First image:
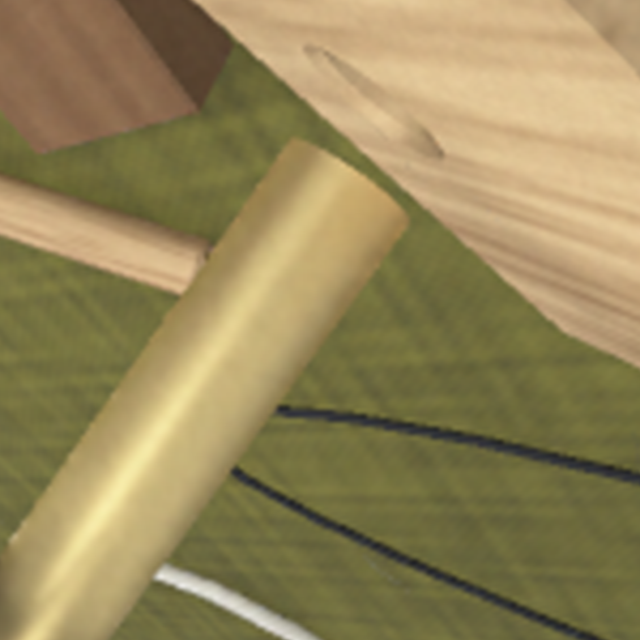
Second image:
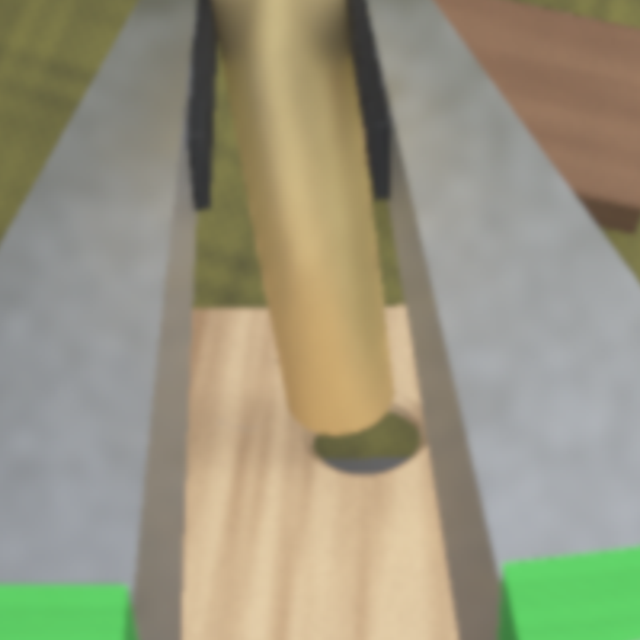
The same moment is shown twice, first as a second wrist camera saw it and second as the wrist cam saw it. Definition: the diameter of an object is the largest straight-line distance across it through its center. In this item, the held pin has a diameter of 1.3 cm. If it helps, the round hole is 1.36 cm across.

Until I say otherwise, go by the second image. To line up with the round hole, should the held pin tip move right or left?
Right
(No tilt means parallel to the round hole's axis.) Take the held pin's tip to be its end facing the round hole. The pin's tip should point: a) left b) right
a
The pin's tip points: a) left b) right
b
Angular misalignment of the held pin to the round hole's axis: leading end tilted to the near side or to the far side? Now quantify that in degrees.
Far side, 3°
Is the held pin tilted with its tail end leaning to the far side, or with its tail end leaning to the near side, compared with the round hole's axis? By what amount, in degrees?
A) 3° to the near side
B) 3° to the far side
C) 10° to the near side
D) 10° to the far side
A
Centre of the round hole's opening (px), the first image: (373, 103)
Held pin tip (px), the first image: (349, 181)
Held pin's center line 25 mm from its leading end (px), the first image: (186, 411)
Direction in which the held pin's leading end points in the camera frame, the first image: [0.57, -0.81, -0.15]
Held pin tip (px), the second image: (340, 394)
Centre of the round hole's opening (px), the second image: (366, 429)
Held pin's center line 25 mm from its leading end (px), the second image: (315, 237)
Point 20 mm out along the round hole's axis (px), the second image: (357, 305)
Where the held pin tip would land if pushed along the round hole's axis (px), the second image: (343, 431)
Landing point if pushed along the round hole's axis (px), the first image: (396, 123)
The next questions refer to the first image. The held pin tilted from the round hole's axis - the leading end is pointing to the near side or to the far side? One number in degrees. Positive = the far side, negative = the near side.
3
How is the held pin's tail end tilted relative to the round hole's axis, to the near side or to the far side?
Near side
